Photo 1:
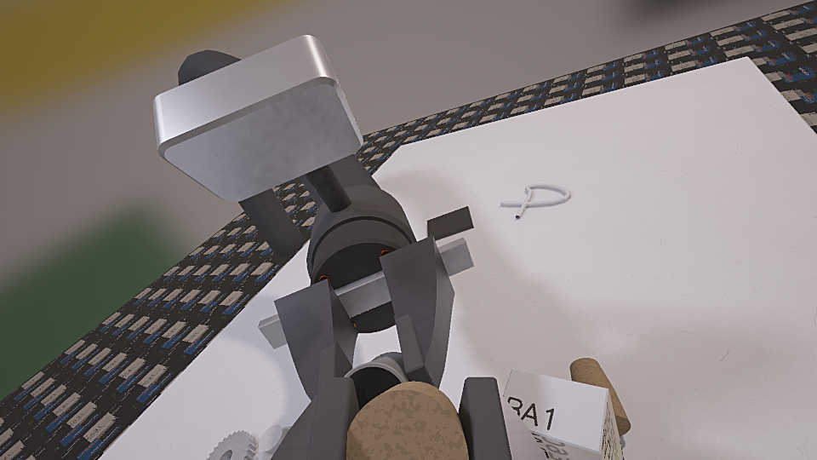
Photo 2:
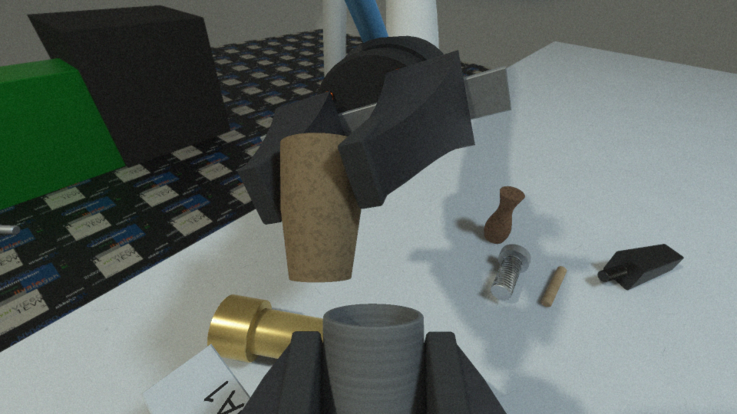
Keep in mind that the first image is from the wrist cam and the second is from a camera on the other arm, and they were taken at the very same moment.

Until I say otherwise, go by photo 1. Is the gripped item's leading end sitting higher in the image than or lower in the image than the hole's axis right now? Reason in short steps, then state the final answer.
Tip at (421, 415), hole at (372, 405)
Gap along the axis ≈ 8.4 mm
Pushed straight in, it lands at (423, 409)
Its miss has a component of 3.1 px down in the image
Scale that way ≈ 3.39 px/mm
Offset = 3.1 / 3.39 = 0.9 mm
Final answer: Lower
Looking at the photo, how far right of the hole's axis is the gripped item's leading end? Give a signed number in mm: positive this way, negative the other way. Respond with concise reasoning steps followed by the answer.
Tip at (421, 415), hole at (372, 405)
Gap along the axis ≈ 8.4 mm
Pushed straight in, it lands at (423, 409)
Its miss has a component of 51.4 px right
Scale that way ≈ 3.04 px/mm
Offset = 51.4 / 3.04 = 16.9 mm
Final answer: 16.9
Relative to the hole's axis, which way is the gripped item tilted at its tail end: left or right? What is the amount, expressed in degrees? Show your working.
Tip at (421, 415)
30 mm back along its center line: (409, 444)
If it were straight, that would be at (409, 444)
The difference has a component of 0.0 px left
At about 4.53 px/mm, that's 0.0 / 4.53 = 0.0 mm
Its tail end leans asin(0.0 / 30) = 0° that way
Final answer: 0°
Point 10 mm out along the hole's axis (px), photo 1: (365, 411)
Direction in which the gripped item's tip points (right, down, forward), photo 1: [0.11, 0.28, 0.95]
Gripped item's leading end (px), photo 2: (320, 278)
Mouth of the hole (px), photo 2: (373, 313)
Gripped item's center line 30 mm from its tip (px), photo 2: (322, 176)
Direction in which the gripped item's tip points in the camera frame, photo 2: [0.00, 1.00, -0.09]
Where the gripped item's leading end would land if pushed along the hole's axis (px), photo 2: (320, 307)
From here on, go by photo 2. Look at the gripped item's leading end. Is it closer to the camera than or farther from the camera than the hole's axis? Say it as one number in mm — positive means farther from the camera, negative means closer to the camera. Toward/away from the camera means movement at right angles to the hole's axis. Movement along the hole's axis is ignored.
8.3
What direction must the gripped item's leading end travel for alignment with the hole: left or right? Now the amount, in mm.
Right, 14.7 mm
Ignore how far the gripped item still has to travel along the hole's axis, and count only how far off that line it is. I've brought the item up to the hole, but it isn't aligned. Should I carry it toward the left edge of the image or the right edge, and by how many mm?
The right edge, 14.7 mm
